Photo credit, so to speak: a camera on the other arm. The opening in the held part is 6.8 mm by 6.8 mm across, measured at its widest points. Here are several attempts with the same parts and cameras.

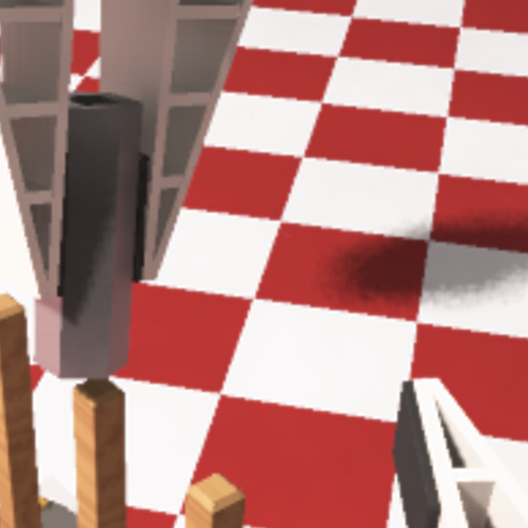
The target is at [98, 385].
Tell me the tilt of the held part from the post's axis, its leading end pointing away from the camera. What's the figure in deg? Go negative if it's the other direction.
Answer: -14

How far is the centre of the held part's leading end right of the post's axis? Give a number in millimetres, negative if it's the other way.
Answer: -2.6

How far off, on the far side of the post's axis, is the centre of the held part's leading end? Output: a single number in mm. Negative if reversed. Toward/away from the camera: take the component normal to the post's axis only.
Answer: -2.0

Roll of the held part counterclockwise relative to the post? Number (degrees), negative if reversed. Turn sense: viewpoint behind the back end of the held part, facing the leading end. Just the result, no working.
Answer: 0

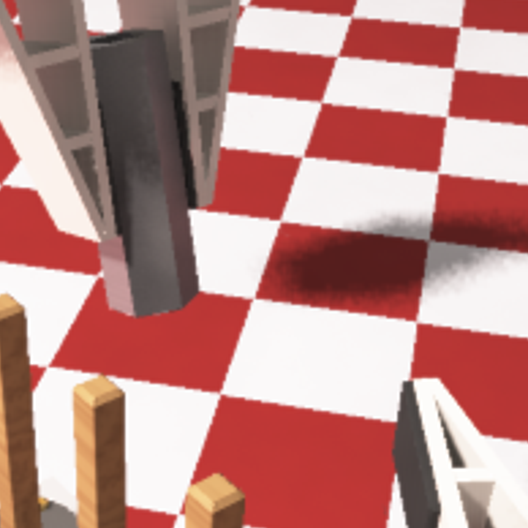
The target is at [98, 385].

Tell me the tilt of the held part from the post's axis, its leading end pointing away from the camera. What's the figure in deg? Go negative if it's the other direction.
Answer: -13

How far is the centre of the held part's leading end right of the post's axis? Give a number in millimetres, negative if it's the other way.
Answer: 9.0

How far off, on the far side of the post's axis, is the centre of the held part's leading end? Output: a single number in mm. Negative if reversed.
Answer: 6.1

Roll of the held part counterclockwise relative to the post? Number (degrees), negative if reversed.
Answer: 0

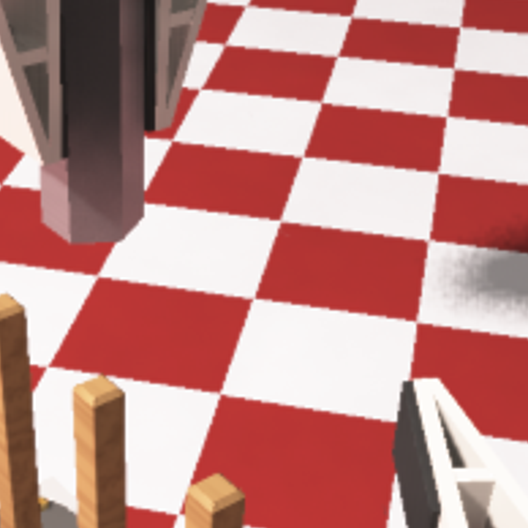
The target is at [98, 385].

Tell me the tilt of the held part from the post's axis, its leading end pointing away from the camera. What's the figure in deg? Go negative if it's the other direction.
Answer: 0

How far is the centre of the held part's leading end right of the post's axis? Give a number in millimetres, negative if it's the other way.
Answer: 0.0

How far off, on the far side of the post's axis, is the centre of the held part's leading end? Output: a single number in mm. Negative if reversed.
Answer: 0.0

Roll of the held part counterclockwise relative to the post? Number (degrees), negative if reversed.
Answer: 0

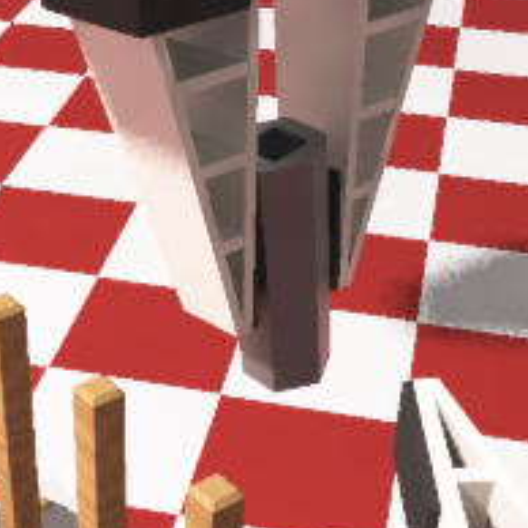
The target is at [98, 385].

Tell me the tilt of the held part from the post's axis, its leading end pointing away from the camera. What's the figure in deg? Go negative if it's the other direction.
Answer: 6

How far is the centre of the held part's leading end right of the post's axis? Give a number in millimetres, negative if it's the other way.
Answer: 29.7

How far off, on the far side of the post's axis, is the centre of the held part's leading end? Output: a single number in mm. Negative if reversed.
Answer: 3.4

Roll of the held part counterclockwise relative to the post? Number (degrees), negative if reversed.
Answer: 4

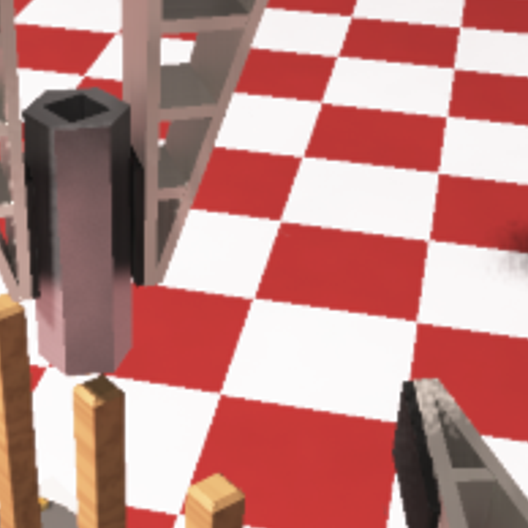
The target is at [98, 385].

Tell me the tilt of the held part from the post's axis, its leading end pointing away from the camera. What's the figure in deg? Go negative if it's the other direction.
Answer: 0

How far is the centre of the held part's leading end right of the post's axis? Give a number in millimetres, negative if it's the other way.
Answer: -1.8

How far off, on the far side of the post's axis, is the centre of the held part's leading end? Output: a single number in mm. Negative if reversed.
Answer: -0.4

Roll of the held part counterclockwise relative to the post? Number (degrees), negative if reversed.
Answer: 3

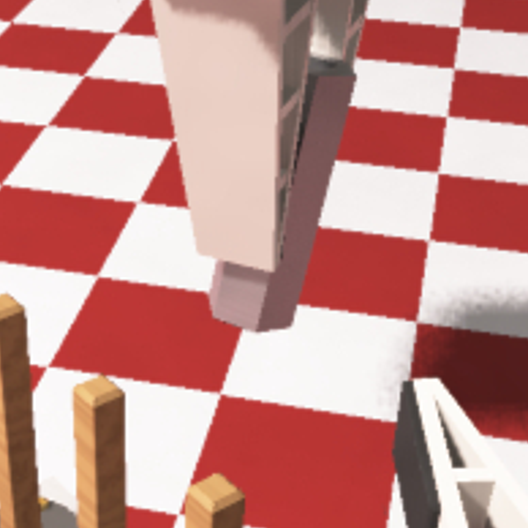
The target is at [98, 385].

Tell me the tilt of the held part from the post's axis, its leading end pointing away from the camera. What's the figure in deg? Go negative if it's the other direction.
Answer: -8

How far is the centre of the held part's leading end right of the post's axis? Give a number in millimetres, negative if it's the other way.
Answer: 23.6

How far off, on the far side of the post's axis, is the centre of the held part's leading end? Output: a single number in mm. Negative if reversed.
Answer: 6.9

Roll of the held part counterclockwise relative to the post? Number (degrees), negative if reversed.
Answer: 26

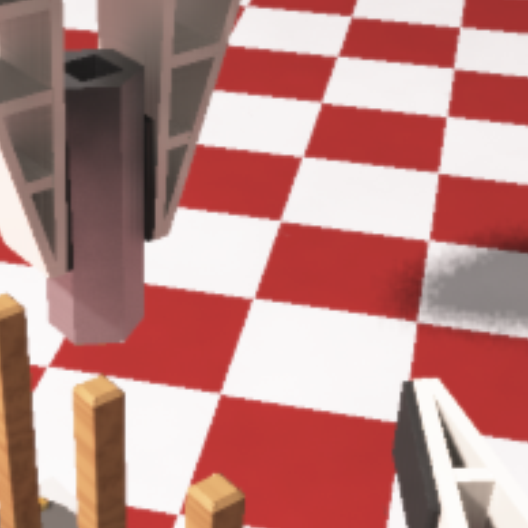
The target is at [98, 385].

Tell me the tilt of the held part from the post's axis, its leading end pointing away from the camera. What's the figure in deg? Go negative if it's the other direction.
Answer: 0

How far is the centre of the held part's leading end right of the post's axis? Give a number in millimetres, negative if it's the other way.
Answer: 0.0

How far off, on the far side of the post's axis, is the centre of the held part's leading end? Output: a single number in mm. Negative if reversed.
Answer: 0.0

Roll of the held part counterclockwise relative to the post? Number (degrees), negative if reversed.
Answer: 0

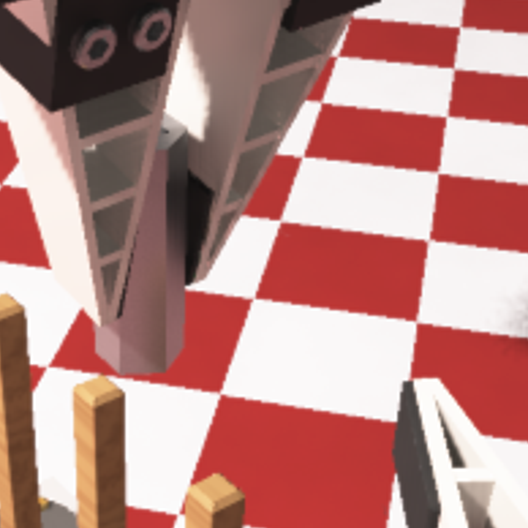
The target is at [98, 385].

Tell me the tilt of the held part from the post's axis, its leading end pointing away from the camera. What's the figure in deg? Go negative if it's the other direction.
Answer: 3

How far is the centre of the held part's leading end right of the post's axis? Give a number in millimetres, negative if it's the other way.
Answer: 6.8

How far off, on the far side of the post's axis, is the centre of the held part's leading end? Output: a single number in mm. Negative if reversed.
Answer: 8.8

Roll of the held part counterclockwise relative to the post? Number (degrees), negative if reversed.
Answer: -2
